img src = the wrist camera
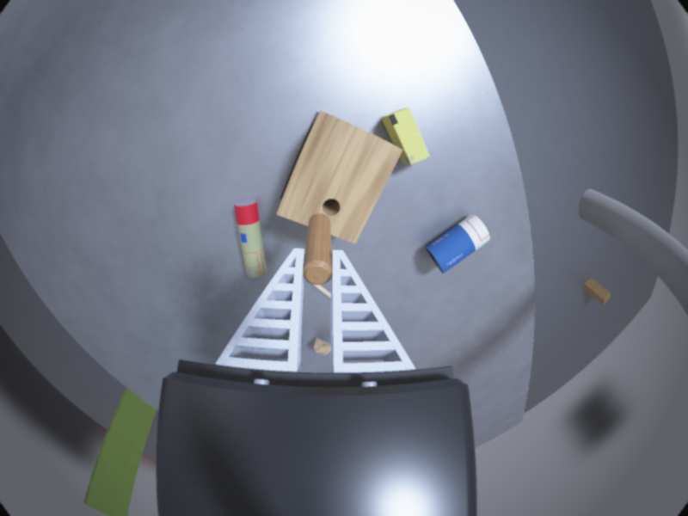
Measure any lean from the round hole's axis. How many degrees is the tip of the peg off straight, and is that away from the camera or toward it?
4.1°, toward the camera
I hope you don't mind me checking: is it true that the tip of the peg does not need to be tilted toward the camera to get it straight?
Yes
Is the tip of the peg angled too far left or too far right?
Too far right
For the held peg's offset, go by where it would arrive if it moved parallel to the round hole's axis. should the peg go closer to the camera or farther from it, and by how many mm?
farther from the camera, 2 mm
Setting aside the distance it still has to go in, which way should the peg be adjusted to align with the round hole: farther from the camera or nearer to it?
Farther
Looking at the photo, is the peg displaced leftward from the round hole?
Yes
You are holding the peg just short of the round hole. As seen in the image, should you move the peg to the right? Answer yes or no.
Yes
